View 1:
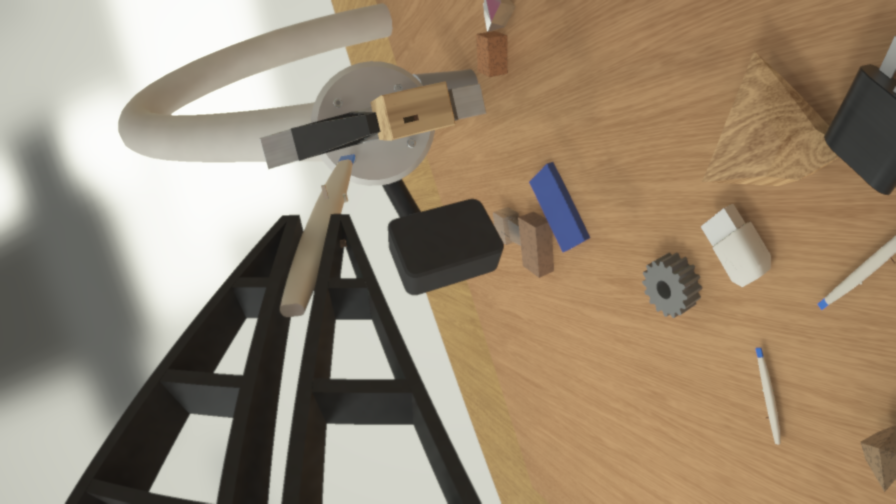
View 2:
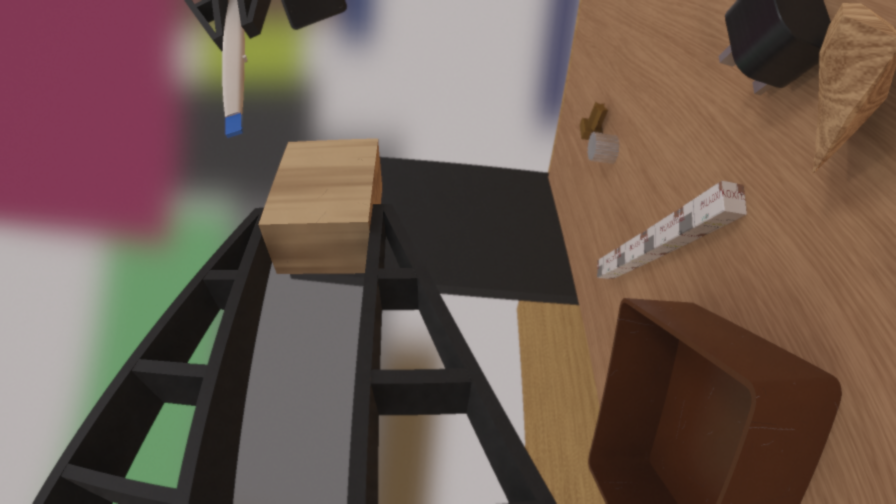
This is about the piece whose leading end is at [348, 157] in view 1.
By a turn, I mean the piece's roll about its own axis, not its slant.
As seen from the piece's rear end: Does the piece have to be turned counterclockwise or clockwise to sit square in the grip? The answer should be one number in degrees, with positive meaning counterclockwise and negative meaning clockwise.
-9

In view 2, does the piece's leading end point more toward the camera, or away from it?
toward
